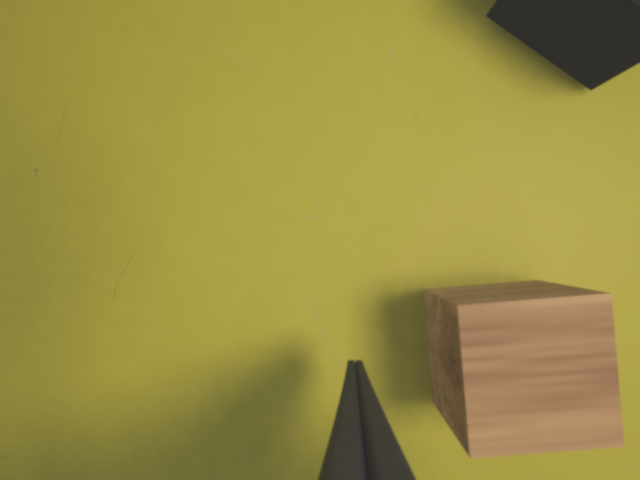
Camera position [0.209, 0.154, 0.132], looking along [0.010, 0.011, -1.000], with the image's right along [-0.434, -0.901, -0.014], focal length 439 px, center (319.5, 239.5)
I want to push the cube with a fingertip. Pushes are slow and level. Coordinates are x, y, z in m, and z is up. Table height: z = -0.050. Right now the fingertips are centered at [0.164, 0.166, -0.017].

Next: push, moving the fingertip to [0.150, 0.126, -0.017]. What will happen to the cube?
It slides along with almost no turn.

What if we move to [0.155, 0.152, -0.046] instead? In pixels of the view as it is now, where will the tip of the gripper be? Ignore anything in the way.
[389, 360]
